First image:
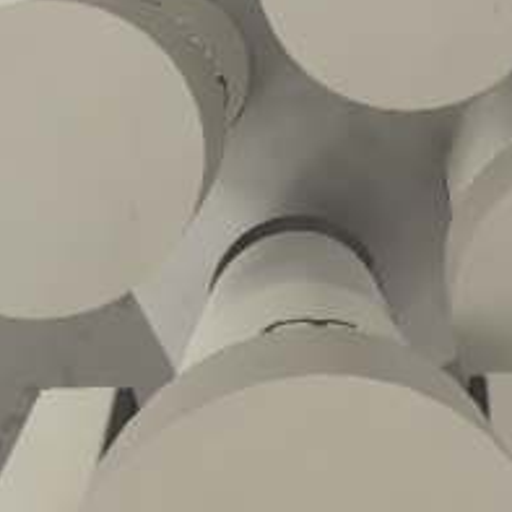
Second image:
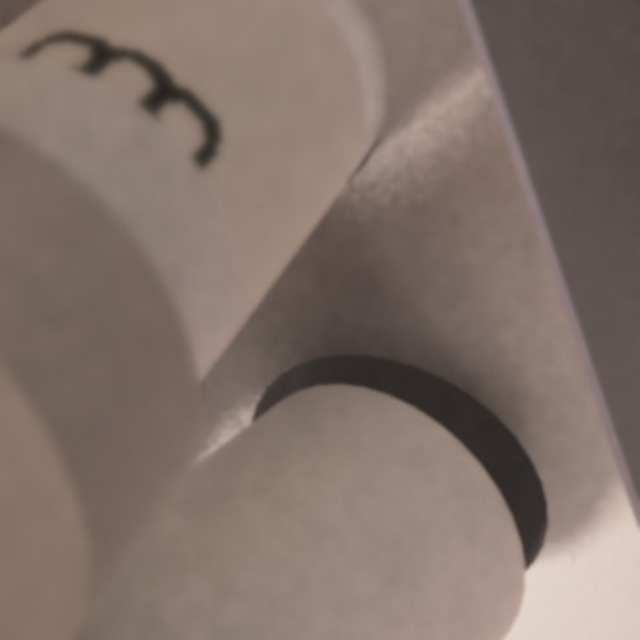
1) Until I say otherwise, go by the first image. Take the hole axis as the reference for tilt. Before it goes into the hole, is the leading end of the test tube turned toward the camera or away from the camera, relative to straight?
away

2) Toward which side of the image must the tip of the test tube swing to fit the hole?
Right

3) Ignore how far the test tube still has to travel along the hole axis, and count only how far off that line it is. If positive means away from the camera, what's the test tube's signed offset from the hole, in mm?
+0.8 mm

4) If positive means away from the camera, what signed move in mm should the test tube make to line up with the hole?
-0.8 mm

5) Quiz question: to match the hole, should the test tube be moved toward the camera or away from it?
Toward it
